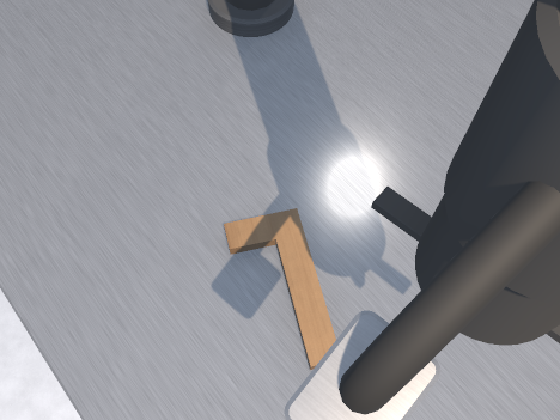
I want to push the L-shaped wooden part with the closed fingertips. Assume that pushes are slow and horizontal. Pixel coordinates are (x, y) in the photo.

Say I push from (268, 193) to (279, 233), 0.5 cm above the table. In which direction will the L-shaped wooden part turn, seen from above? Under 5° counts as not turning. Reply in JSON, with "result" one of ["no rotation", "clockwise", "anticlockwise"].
{"result": "no rotation"}
